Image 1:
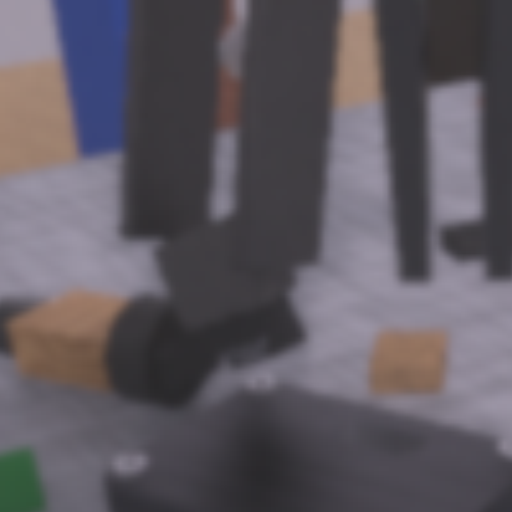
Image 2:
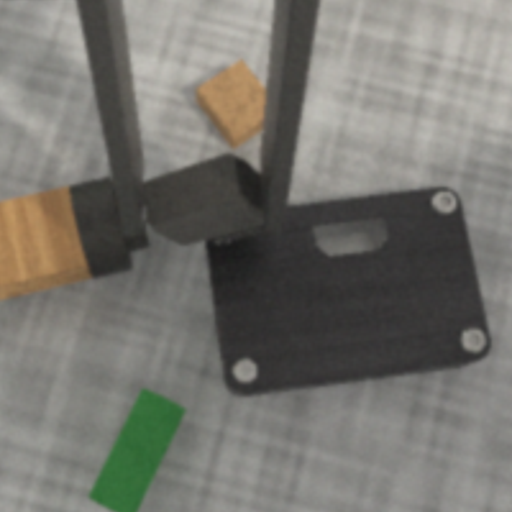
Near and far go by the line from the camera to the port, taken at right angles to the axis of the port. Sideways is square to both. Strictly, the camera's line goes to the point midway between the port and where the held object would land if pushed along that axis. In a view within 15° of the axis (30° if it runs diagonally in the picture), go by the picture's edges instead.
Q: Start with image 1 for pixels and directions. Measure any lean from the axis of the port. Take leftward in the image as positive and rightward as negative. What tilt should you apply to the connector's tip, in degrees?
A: 19°
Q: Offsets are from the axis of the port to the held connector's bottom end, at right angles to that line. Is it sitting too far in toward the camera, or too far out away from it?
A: Too far out away from it
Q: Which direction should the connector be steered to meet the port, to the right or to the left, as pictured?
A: It should be steered to the right.
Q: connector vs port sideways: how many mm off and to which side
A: 20.7 mm, left
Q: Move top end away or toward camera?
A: toward
